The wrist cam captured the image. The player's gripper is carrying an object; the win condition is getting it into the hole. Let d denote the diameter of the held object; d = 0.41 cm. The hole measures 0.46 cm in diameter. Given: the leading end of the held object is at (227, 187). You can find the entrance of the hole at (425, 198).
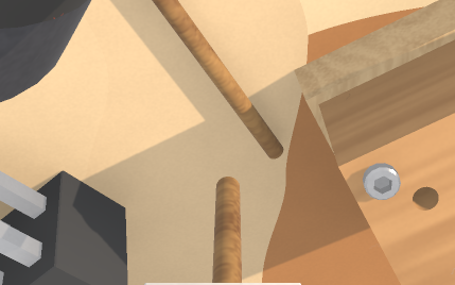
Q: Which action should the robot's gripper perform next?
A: Move the object 32.8 mm right and 11.3 mm away from the camera. Then slide it straight in.

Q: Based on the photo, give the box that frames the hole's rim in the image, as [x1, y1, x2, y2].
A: [412, 186, 438, 210]

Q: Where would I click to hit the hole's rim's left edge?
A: (412, 201)

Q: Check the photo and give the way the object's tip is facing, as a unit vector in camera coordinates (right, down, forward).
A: [0.01, -0.22, 0.98]

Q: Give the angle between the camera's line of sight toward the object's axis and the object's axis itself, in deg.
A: 31°

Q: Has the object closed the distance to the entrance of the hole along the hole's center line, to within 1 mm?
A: Yes

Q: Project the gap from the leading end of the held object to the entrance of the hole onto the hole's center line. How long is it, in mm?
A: 0.2 mm

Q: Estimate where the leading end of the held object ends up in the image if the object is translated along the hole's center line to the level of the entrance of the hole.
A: (227, 186)
